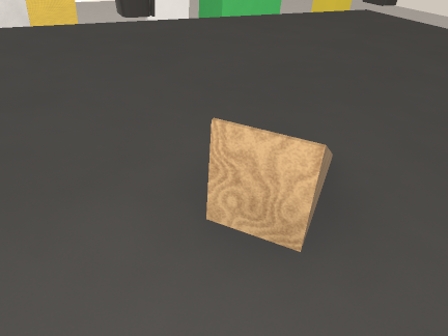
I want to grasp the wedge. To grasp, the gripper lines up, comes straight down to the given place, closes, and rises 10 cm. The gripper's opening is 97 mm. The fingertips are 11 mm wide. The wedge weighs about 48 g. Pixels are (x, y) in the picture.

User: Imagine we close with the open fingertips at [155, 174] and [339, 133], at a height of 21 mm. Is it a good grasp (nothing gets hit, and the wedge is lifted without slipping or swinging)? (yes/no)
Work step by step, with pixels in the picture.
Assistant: Way in: clear.
The fingers overlap it by 22 mm from their tips.
They meet a corner or a slope.
That's too steep for friction to hold.
Answer: no
